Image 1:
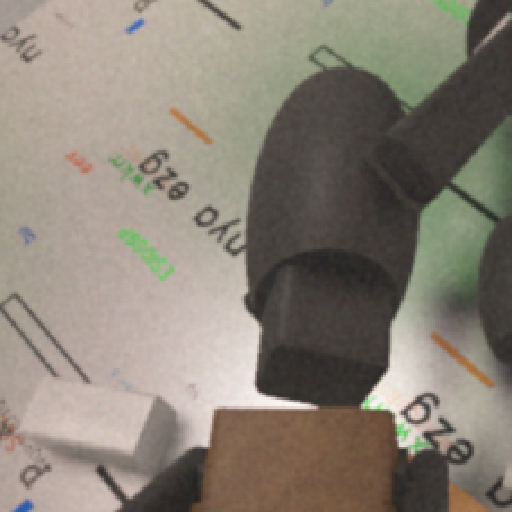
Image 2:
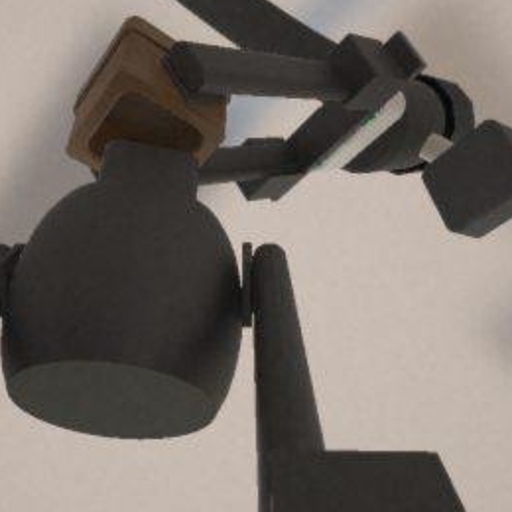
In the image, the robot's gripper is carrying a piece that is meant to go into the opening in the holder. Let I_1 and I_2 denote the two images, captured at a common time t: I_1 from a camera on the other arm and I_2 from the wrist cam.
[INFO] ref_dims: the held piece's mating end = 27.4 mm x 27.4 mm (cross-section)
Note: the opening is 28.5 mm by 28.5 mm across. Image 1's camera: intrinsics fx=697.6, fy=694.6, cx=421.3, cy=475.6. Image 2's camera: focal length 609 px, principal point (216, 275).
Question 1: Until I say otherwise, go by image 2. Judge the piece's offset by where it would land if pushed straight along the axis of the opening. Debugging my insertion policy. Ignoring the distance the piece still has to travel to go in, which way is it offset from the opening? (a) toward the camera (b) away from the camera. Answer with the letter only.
b
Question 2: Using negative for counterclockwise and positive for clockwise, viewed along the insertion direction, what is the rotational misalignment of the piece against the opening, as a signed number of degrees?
-24°
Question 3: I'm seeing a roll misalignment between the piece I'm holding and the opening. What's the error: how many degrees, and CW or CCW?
24° CCW
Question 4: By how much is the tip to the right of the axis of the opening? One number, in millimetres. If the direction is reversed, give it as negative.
3.2
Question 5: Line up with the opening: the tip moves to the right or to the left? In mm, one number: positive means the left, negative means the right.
3.2
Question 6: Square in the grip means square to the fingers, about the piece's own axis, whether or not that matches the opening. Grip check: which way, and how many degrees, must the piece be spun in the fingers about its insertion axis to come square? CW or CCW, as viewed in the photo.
CCW 14°
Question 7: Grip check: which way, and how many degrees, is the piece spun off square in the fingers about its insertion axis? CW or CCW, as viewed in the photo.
CW 14°
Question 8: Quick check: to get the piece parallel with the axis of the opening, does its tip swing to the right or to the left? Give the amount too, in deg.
0°
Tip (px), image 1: (319, 381)
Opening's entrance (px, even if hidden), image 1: (316, 445)
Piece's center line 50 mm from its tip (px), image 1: (333, 213)
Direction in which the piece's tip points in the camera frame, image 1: [-0.02, 0.93, -0.36]
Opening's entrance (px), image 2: (144, 144)
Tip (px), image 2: (148, 179)
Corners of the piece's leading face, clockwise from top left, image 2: (109, 136), (199, 154), (183, 217), (102, 203)
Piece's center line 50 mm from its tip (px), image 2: (127, 312)
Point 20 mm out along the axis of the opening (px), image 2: (136, 186)
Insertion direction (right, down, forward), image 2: [0.03, -0.76, 0.65]
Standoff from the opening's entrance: 14.7 mm
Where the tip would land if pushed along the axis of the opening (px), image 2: (153, 149)
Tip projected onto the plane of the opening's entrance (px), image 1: (314, 438)
